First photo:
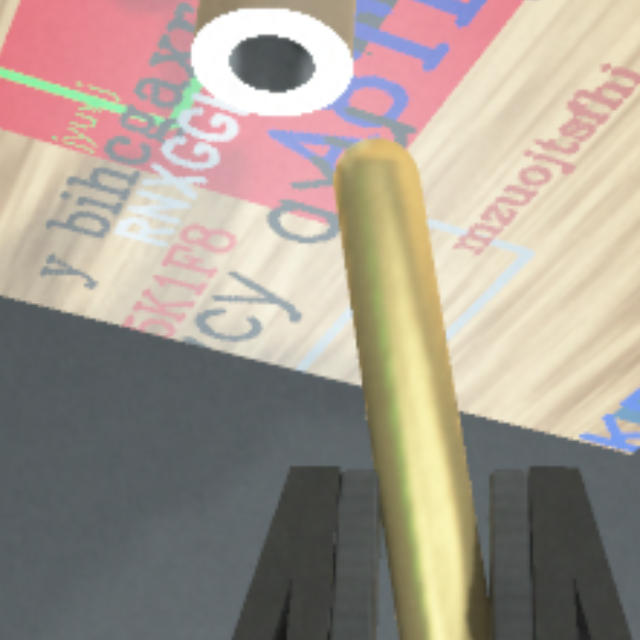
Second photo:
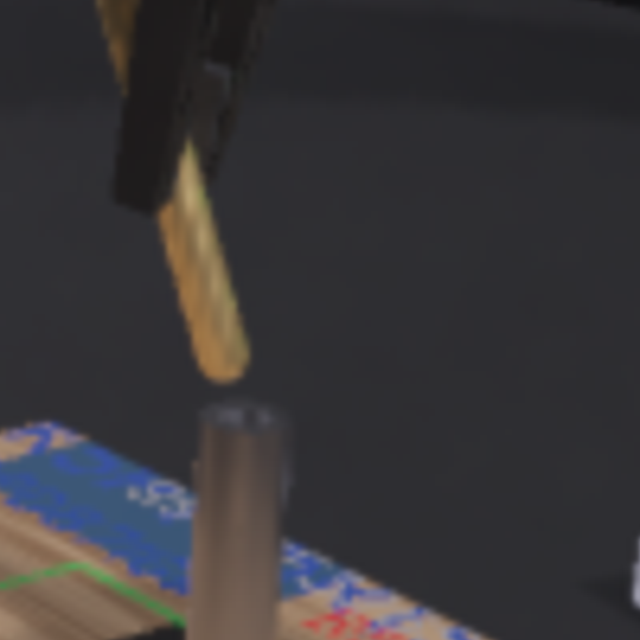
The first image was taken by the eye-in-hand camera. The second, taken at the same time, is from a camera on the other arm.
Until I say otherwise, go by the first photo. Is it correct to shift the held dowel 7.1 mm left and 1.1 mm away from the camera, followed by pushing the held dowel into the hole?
Not yet. Tilt the held dowel's rear end 11° left and 15° toward the camera, pivoting on its tip. Then make that move, and guide it straight in.
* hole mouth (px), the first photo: (272, 64)
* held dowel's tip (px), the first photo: (370, 142)
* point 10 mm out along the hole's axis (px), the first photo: (261, 177)
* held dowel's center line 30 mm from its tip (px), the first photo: (439, 586)
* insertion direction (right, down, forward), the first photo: [0.00, -0.84, 0.55]
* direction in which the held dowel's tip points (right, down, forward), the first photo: [-0.16, -0.94, 0.29]
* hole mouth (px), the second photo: (247, 417)
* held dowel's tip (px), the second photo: (229, 378)
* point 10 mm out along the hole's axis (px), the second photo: (252, 337)
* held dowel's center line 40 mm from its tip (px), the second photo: (138, 50)
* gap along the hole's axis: 7.1 mm
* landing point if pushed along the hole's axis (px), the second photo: (225, 435)
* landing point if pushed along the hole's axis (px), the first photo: (374, 62)
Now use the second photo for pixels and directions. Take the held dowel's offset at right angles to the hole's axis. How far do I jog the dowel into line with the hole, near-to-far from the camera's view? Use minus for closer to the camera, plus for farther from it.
+6.8 mm
